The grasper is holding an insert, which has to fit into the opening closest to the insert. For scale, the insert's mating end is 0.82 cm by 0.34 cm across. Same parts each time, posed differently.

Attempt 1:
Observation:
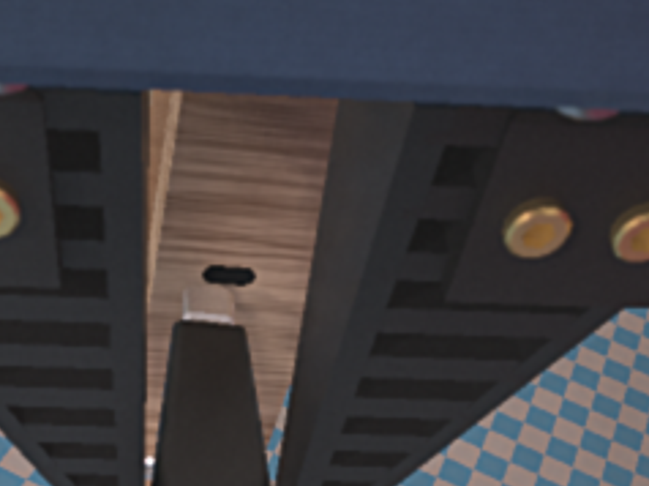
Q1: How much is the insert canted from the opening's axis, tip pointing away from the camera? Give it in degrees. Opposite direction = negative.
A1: -1

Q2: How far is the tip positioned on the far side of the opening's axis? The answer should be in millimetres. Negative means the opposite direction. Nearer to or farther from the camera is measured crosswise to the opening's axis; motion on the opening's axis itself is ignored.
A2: -1.1

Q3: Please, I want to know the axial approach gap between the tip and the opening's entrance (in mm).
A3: 4.9 mm

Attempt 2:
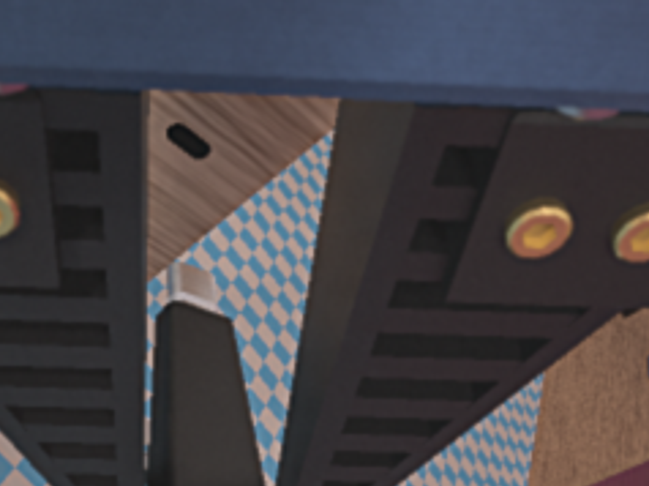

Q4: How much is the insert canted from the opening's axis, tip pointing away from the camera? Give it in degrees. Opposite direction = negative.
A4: -4

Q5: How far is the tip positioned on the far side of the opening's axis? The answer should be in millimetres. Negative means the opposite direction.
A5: 1.3

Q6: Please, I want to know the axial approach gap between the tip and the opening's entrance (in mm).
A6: 28.2 mm

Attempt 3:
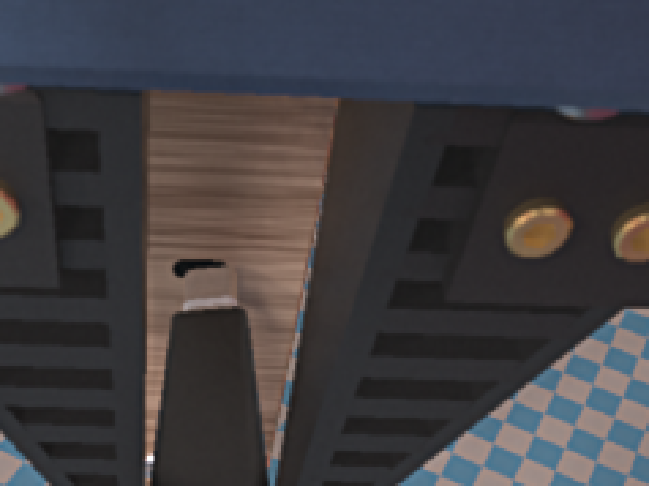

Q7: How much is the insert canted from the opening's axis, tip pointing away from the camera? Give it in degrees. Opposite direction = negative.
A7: -6

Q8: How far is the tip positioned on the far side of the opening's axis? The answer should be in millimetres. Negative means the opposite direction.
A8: -0.4

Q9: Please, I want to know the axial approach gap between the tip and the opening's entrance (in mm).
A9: 1.7 mm

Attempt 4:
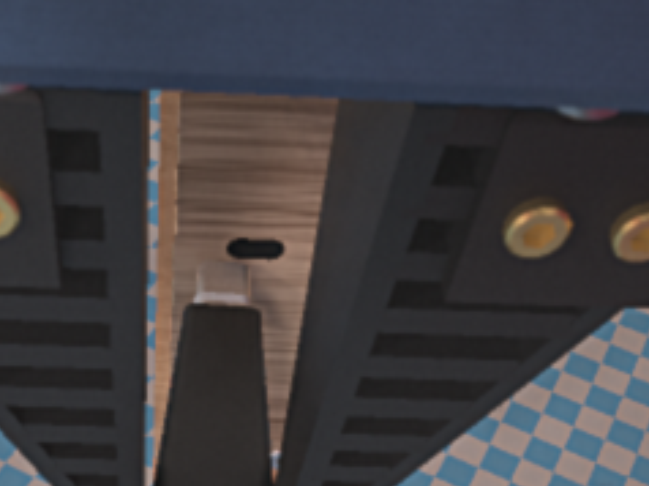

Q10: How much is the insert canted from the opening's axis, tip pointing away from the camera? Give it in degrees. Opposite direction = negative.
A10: -8

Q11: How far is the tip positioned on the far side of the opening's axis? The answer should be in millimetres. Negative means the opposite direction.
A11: 2.7

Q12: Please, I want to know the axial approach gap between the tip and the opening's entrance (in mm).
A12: 0.9 mm

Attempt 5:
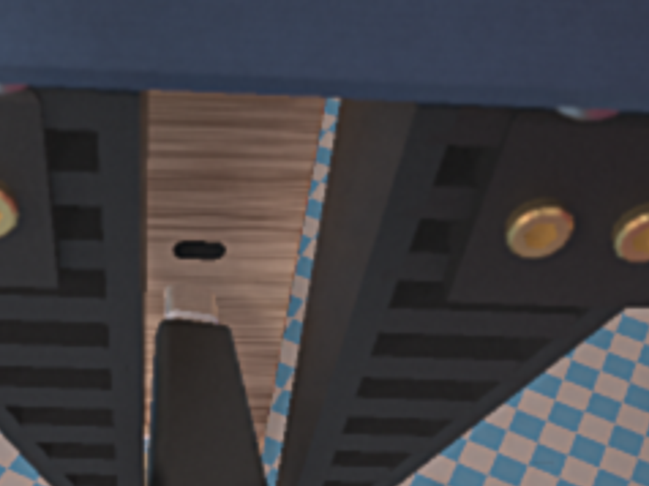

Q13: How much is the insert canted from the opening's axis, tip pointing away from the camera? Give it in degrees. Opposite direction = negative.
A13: 0

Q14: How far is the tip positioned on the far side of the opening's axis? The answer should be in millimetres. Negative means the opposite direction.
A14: -0.7

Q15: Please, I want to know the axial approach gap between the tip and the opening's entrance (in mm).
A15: 10.2 mm

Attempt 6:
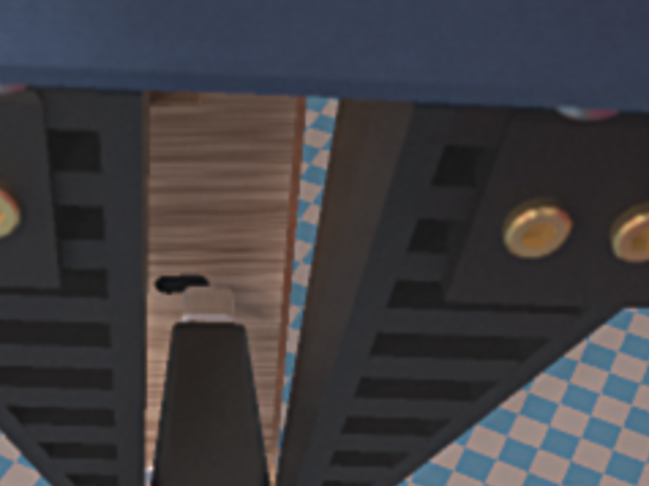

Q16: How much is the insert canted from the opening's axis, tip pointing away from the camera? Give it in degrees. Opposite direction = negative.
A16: 0

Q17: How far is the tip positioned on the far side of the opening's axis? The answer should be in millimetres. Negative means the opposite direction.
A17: -0.4

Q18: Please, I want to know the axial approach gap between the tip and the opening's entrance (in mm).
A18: 2.7 mm

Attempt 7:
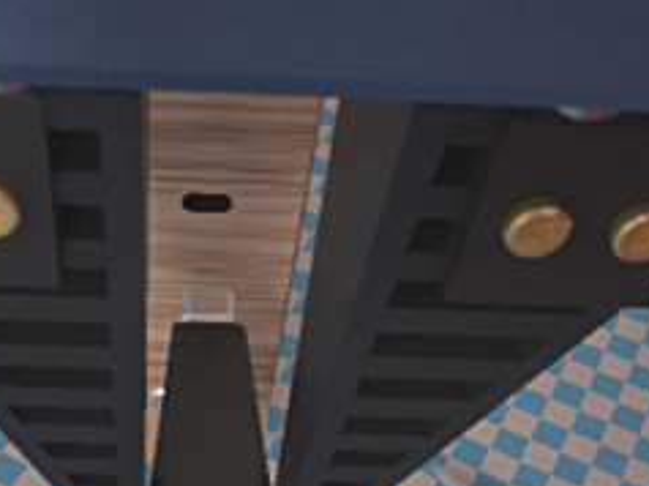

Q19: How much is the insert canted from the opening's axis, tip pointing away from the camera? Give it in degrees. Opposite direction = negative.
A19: 0

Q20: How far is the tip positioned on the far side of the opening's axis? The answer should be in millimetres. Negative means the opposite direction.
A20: 0.0

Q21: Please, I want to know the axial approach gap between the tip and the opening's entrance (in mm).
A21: 21.7 mm

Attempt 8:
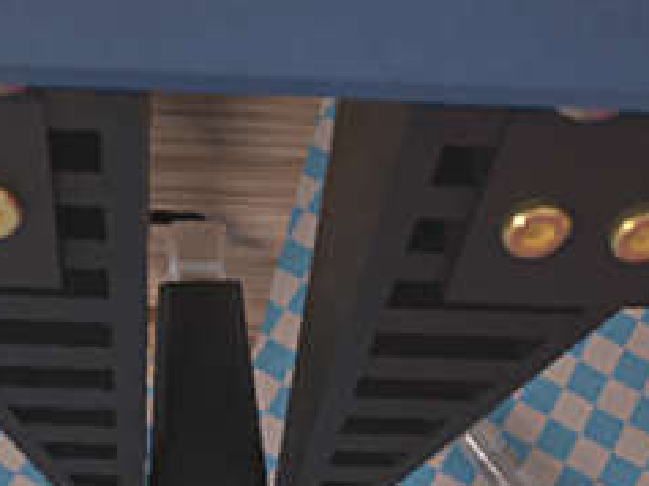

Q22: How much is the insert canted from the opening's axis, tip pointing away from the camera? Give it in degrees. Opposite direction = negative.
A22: -6

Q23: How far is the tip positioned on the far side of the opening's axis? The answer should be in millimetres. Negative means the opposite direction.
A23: -1.2

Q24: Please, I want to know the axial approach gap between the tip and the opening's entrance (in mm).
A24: 1.6 mm
